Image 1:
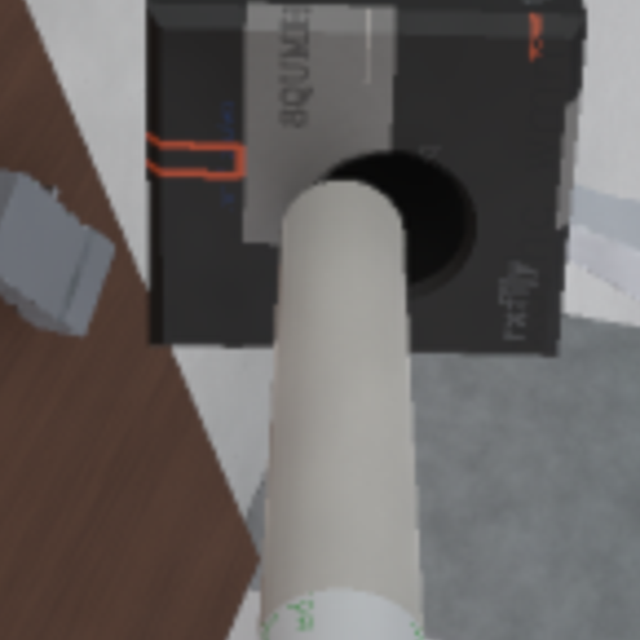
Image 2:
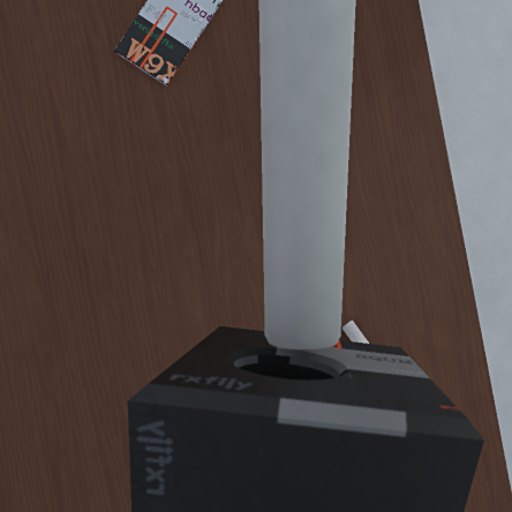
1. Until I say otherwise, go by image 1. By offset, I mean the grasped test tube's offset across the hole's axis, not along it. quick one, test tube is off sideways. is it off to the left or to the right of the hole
to the left

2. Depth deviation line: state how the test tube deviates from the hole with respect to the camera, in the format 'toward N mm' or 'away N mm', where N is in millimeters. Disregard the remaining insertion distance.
toward 2 mm

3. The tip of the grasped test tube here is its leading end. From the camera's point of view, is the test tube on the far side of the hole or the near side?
The near side

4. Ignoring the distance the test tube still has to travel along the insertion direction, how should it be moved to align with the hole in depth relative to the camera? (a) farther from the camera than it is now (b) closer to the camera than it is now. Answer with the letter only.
a

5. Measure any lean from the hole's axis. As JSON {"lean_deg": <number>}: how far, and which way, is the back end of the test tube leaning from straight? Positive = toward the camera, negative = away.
{"lean_deg": -6}

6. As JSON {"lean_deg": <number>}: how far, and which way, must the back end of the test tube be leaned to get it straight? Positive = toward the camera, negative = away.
{"lean_deg": 6}
